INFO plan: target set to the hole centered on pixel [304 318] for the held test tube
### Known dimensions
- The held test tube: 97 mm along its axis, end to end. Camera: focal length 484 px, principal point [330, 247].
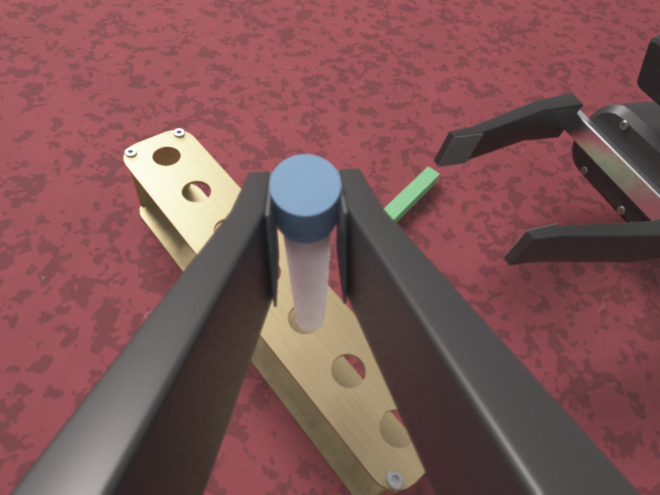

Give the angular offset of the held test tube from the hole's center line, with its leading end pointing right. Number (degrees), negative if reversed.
4
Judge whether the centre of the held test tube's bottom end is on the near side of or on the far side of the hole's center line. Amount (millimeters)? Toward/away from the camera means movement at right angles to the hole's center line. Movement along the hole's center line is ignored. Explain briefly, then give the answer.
Leading end at [310, 317], hole at [304, 318]
Gap along the axis ≈ 28.0 mm
Pushed straight in, it lands at [304, 347]
Its miss has a component of 28.3 px to the near side
Scale that way ≈ 2.15 px/mm
Offset = 28.3 / 2.15 = 13.2 mm
Final answer: Near side, 13.2 mm
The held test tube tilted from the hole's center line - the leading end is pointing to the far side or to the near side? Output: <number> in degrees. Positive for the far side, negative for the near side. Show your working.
If it were straight, the held test tube would be seen about 27° from end-on
It's seen about 15° from end-on
Its rear end leans 27 - 15 = 12° to the near side, so its leading end points to the far side
Final answer: 12
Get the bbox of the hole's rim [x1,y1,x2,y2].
[287, 303, 321, 334]
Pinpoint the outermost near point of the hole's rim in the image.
[301, 333]
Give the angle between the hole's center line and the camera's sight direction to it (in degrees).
27 degrees
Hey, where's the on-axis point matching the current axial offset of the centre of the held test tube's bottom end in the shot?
[310, 286]
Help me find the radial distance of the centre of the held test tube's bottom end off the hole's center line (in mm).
13.3 mm
